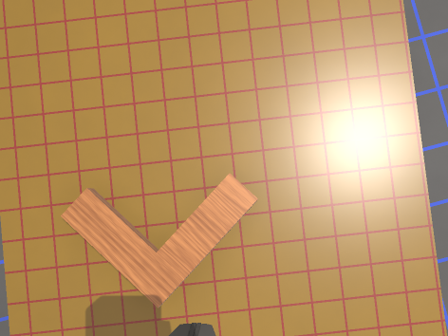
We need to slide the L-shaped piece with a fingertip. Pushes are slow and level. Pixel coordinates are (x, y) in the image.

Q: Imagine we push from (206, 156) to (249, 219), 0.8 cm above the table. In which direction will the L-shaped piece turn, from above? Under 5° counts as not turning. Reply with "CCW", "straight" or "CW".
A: CW
